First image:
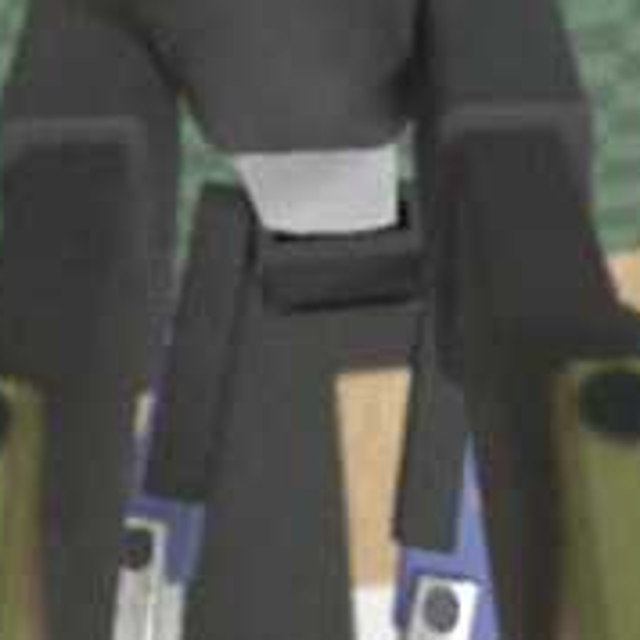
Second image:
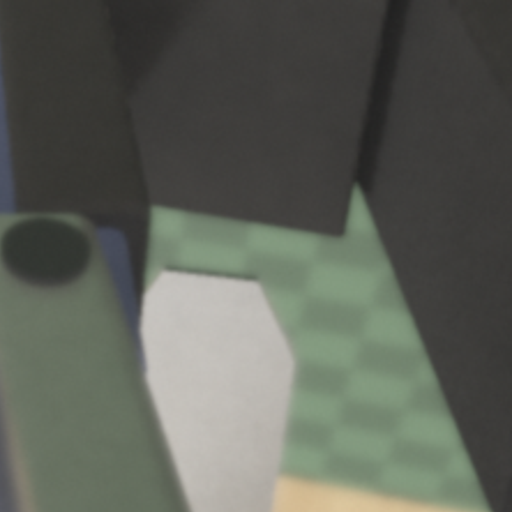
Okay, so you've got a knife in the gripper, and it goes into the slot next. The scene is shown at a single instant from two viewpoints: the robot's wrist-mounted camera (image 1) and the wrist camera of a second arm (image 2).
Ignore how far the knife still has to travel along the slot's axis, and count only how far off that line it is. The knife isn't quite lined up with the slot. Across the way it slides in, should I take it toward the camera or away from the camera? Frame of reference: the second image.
away
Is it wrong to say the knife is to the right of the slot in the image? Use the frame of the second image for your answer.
No
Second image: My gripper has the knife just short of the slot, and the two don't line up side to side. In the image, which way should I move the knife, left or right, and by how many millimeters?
Left, 1.1 mm
